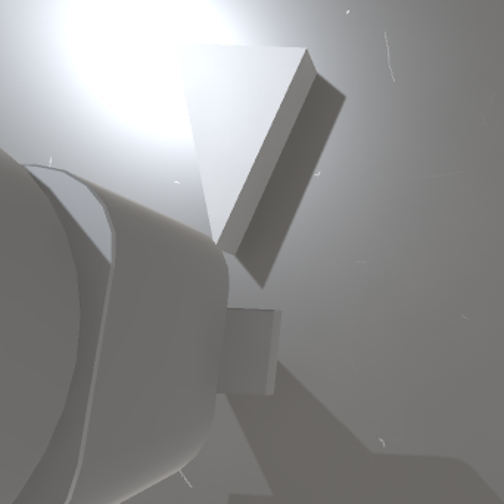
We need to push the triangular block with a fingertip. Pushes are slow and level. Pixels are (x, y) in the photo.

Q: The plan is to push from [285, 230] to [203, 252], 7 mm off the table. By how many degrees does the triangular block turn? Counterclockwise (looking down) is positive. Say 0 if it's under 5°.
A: -20
